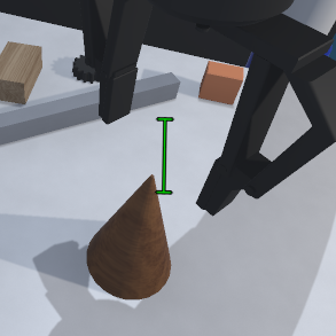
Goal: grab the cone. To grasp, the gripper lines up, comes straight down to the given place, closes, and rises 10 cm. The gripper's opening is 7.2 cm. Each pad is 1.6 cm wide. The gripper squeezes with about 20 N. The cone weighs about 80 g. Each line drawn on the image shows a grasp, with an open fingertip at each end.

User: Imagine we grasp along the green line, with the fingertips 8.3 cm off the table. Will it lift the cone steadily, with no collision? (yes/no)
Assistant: no
